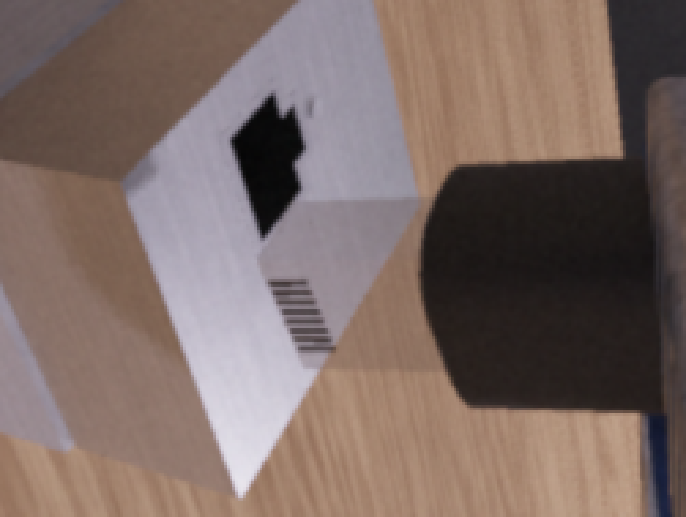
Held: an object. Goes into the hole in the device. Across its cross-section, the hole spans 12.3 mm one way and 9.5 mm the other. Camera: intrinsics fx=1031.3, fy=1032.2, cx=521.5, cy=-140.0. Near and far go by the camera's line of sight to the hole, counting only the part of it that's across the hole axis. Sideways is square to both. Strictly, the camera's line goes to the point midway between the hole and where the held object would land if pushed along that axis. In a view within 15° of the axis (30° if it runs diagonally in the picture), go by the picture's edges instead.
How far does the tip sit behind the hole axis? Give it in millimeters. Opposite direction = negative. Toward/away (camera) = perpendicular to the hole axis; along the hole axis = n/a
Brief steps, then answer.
Tip at (295, 284), hole at (267, 165)
Gap along the axis ≈ 10.0 mm
Pushed straight in, it lands at (197, 263)
Its miss has a component of 42.7 px toward the viewer
Scale that way ≈ 6.42 px/mm
Offset = 42.7 / 6.42 = 6.7 mm
So: -6.7

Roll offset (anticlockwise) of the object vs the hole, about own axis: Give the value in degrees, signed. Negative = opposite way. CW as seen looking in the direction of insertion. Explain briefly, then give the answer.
Across its tip, its midline runs from (271, 327) to (316, 245)
Matched to the hole, that would run from (271, 328) to (316, 245)
So it's rolled about 0°
So: 0

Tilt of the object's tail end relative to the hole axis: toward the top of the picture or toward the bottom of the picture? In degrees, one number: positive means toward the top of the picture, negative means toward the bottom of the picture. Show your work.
Tip at (295, 284)
30 mm back along its center line: (650, 281)
If it were straight, that would be at (647, 359)
The difference has a component of 77.3 px toward the top of the picture
At about 14.9 px/mm, that's 77.3 / 14.9 = 5.2 mm
Its tail end leans asin(5.2 / 30) = 10° that way, so its tip points toward the bottom of the picture
So: 10

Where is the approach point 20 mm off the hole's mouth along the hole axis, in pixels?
(457, 197)

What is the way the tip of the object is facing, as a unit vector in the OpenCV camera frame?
[-0.94, 0.13, 0.31]

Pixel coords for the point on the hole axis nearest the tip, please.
(358, 180)

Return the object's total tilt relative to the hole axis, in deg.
10°
